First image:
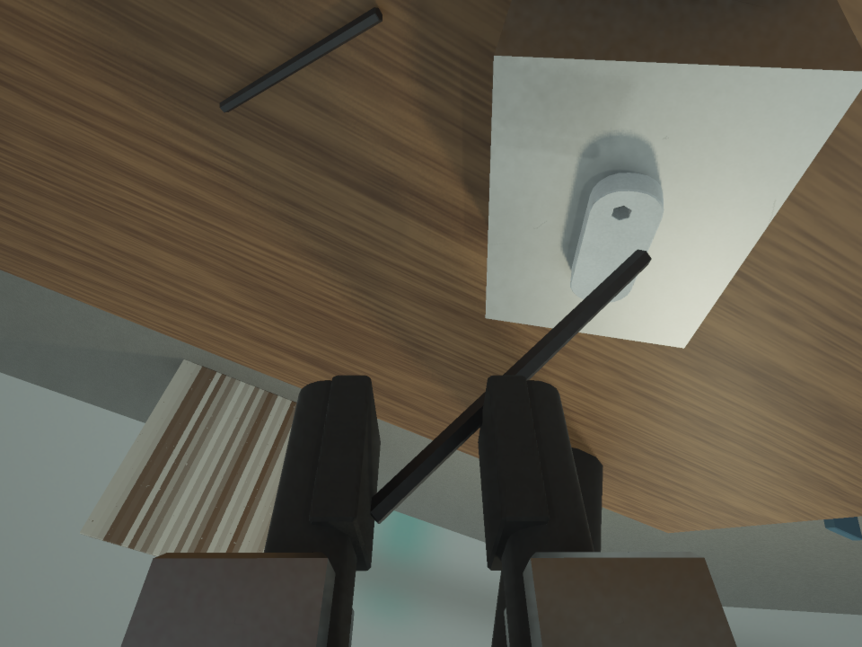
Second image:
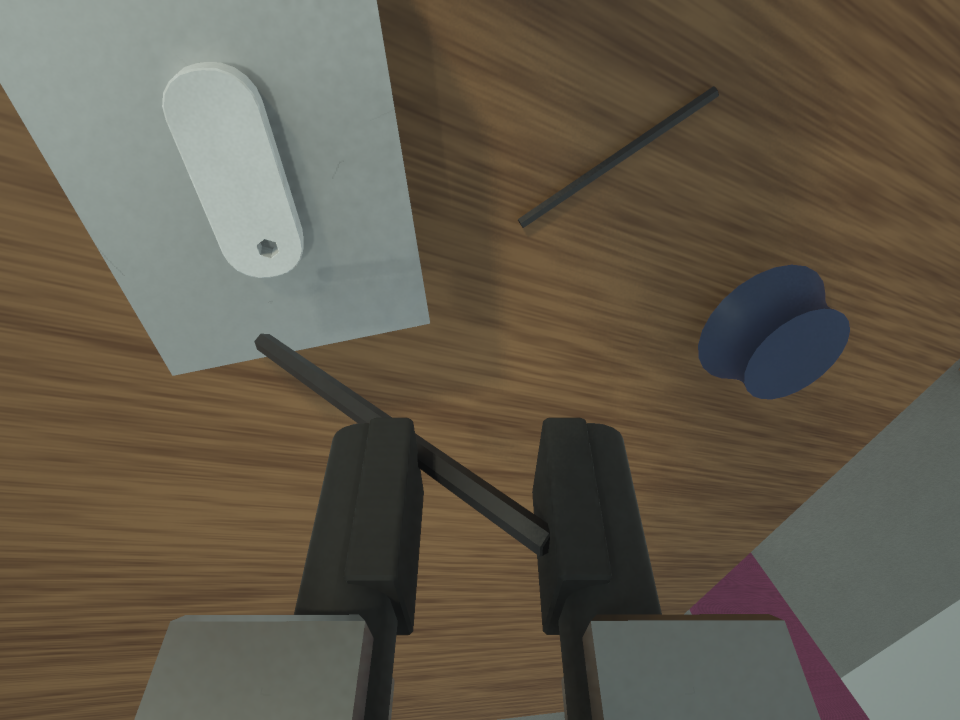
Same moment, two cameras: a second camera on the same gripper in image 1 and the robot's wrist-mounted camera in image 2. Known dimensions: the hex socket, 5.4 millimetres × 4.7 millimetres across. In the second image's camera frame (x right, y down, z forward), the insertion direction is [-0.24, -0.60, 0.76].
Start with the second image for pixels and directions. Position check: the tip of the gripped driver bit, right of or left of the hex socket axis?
right
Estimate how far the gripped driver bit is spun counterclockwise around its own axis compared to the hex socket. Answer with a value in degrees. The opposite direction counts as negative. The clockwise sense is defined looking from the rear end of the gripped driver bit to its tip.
-4
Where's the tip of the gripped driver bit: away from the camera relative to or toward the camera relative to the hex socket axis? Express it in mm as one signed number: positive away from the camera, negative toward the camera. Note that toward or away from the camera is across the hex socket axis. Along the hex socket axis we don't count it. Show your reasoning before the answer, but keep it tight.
The second image: tip at (262, 341), hex socket at (267, 248)
The first image: tip at (643, 256), hex socket at (621, 213)
Let g be the gap along the axis, d the offset away from the second image's camera, and s the offset to the right in the second image
s ≈ 1.6 mm
In the second image it looks 21.2 mm out along the axis: 0.45 g + 0.9 d - 0.01 s = 21.2
In the first image it looks 10.1 mm out along the axis: 0.67 g - 0.6 d - 0.44 s = 10.1
Solving: g = 25.7 mm, d = 10.7 mm
=> 10.7
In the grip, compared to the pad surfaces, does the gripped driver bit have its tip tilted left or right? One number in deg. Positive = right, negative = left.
-47
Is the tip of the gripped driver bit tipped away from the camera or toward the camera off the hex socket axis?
away
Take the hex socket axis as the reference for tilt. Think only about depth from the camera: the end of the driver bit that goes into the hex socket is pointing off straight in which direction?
Away from the camera
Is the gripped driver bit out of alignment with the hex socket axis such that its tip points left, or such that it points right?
left
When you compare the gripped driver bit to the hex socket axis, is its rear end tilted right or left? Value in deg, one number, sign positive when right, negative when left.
30
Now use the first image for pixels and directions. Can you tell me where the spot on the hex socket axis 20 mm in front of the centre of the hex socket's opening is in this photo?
(619, 265)
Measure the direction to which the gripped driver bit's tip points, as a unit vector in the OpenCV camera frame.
[0.73, -0.60, 0.33]
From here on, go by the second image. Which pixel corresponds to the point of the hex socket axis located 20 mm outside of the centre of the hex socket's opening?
(262, 287)
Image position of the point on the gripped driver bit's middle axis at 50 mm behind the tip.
(402, 439)
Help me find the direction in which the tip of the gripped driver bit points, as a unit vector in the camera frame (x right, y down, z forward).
[-0.73, -0.37, 0.57]
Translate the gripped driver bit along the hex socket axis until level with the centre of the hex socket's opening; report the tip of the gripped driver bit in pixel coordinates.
(269, 286)
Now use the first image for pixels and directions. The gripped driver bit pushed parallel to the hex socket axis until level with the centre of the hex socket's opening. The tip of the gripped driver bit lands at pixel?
(642, 184)
